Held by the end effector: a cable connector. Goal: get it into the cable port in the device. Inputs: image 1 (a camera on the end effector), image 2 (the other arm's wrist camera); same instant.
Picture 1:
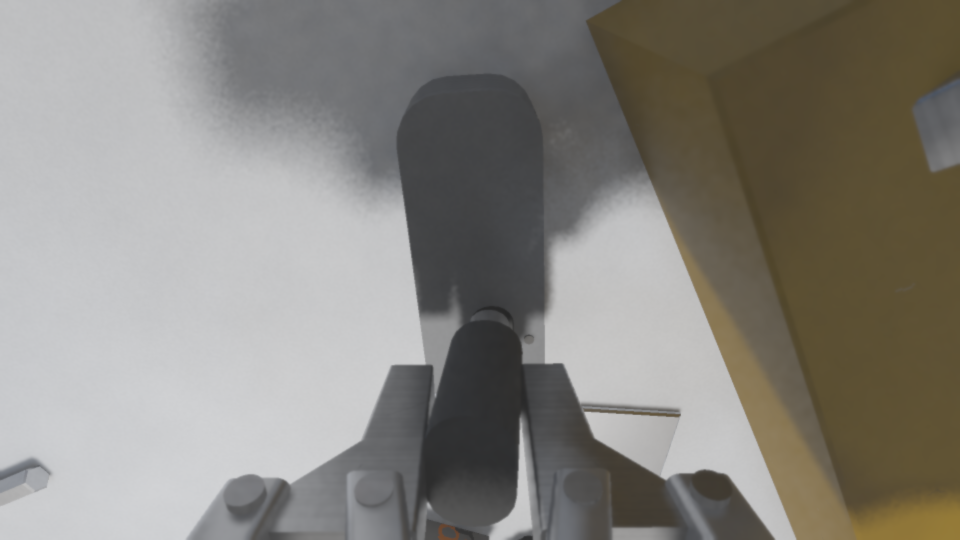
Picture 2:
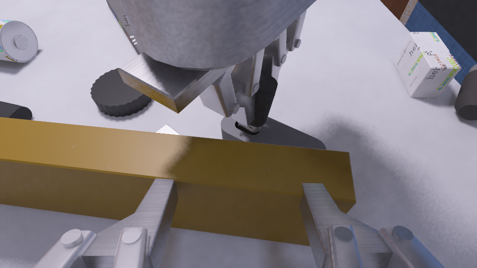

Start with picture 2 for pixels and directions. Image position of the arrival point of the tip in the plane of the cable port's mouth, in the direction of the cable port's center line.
(248, 126)
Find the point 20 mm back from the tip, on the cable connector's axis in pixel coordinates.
(254, 100)
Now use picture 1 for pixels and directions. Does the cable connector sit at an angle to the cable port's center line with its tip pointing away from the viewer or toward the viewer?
Away
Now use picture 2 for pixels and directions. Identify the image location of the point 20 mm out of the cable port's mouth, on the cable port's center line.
(247, 103)
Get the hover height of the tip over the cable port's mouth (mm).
2.3
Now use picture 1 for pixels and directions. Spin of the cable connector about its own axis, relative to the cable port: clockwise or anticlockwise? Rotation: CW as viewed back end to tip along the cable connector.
Clockwise
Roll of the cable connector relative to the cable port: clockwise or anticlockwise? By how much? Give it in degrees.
3° clockwise
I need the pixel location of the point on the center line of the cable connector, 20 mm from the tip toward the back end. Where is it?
(480, 408)
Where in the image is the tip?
(489, 345)
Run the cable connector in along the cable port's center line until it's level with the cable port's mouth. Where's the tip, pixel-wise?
(489, 338)
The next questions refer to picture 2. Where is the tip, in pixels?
(248, 124)
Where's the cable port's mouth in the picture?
(247, 126)
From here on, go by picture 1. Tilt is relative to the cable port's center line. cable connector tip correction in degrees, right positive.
-5
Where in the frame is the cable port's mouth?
(492, 340)
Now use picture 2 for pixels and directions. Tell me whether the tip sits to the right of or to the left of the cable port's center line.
Right
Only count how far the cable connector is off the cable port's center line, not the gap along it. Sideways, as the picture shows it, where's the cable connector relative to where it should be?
Too far right
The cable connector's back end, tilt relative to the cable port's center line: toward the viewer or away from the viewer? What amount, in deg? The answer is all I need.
1° away
